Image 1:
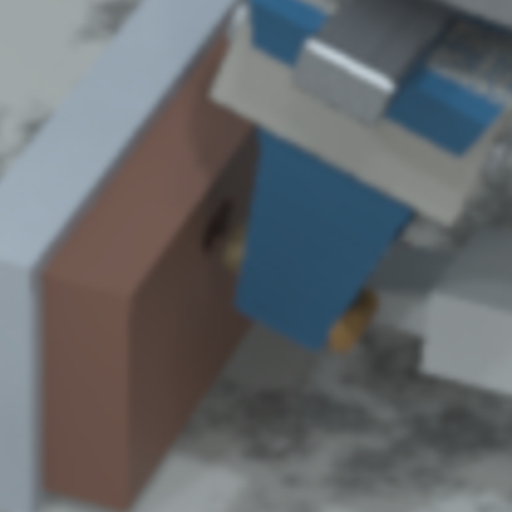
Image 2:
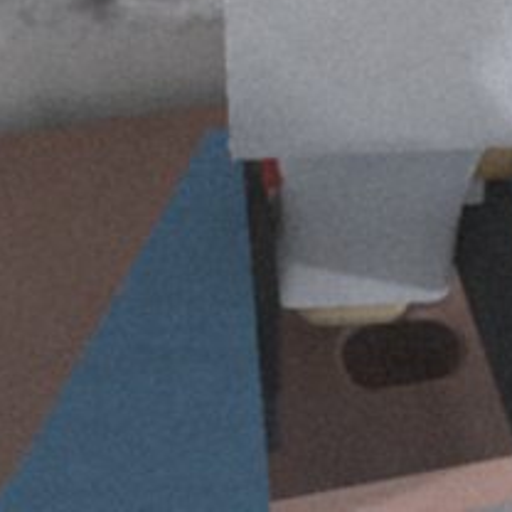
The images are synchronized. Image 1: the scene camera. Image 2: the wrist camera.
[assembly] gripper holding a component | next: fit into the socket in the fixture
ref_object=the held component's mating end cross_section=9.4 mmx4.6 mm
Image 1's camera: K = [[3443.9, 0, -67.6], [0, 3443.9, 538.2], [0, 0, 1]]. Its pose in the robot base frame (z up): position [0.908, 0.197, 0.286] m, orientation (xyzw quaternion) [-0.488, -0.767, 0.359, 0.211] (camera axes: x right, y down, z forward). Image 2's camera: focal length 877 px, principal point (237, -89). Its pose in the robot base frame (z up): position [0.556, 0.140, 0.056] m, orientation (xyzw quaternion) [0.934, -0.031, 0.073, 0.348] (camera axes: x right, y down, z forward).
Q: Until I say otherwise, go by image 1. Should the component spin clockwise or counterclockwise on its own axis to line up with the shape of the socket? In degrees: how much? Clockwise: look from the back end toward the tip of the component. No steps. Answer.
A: counterclockwise, 6.4°
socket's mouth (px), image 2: (401, 349)
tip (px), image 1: (237, 242)
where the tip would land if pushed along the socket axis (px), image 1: (226, 239)
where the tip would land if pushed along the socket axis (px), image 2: (348, 305)
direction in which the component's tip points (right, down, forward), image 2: [0.01, 0.76, 0.65]

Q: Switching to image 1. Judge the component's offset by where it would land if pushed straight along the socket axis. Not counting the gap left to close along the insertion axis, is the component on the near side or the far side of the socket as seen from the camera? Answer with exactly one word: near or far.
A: far

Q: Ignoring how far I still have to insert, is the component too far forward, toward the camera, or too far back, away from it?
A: It's too far back.
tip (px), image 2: (349, 296)

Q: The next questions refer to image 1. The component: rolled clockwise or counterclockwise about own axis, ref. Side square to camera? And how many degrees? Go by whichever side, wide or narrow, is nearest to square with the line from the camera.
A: Can't tell exactly from this view: probably between 25.0° counterclockwise and 57.0° counterclockwise. I'd look again from closer, or from another side.
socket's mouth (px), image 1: (217, 227)
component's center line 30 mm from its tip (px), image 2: (388, 57)
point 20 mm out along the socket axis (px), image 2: (437, 215)
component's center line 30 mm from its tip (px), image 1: (459, 299)
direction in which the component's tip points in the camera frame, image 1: [-0.90, -0.27, 0.34]

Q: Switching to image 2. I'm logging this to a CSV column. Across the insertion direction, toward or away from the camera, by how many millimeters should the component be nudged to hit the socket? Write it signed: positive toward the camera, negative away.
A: 2.1

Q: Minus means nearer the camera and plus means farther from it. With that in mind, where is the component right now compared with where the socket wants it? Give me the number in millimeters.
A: +2.1 mm
